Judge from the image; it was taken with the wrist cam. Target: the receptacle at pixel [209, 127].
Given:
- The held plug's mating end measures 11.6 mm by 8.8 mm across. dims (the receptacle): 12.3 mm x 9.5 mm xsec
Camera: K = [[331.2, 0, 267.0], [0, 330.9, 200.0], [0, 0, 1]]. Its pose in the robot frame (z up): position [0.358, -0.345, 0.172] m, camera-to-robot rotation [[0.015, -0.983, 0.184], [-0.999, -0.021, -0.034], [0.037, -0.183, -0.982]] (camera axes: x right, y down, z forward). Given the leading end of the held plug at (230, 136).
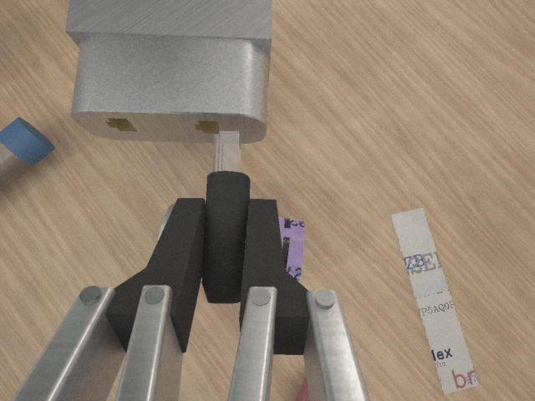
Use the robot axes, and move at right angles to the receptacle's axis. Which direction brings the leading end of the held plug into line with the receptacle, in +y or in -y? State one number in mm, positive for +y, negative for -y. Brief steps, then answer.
Move right ≈ -7.9 mm, along [0.00, -0.99, -0.12]
Move away from the camera ≈ 12.1 mm, along [0.00, 0.12, -0.99]
y: -7.9 × -0.99 + 12.1 × 0.12 = 9.3 mm
Answer: +9.3

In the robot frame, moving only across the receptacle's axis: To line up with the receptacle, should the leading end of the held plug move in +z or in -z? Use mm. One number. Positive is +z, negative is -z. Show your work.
Move right ≈ -7.9 mm, along [0.00, -0.99, -0.12]
Move away from the camera ≈ 12.1 mm, along [0.00, 0.12, -0.99]
z: -7.9 × -0.12 + 12.1 × -0.99 = -11.0 mm
Answer: -11.0

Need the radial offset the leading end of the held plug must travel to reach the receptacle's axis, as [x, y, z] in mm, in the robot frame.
[0.0, 9.3, -11.1]

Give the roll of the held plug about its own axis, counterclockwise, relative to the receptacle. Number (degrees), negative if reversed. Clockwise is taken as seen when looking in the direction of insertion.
+2

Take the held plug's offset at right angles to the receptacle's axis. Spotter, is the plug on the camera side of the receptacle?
Yes

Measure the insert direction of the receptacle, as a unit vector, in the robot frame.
[1.00, 0.00, 0.00]

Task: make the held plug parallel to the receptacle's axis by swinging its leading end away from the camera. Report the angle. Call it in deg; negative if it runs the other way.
0

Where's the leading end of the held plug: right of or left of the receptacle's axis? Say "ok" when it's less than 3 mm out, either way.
Right

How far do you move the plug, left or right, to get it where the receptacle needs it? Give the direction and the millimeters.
7.9 mm left

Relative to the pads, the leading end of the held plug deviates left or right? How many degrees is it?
0°

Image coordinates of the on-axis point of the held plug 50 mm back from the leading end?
(225, 280)

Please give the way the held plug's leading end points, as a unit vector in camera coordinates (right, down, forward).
[0.01, -0.98, 0.19]

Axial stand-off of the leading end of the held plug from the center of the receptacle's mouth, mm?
7.9 mm

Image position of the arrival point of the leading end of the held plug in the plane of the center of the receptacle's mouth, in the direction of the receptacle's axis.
(231, 116)
